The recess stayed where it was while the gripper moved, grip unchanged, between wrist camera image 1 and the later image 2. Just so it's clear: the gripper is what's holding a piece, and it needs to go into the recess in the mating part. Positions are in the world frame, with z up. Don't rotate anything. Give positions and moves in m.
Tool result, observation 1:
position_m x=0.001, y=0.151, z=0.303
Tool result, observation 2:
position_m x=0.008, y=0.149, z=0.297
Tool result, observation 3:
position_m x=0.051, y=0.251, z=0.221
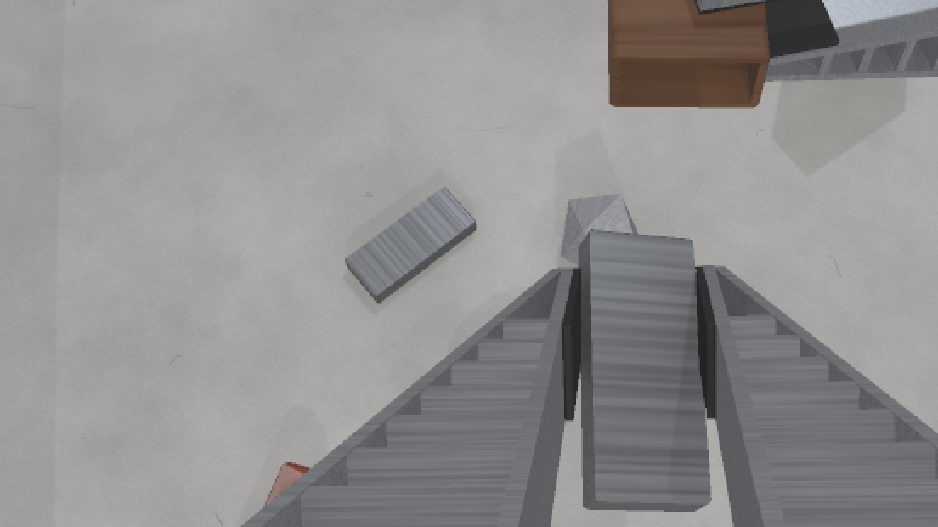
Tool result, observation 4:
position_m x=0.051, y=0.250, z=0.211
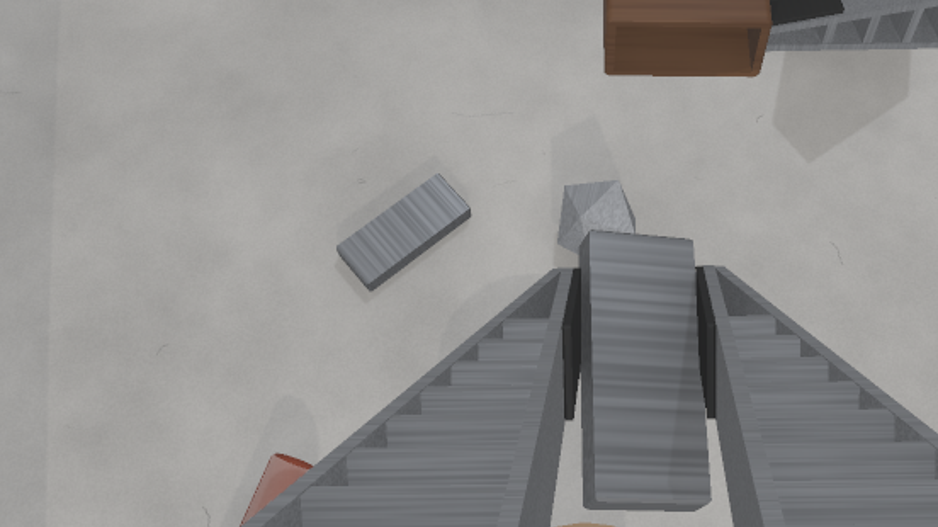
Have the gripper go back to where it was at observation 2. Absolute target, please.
x=0.008, y=0.149, z=0.297
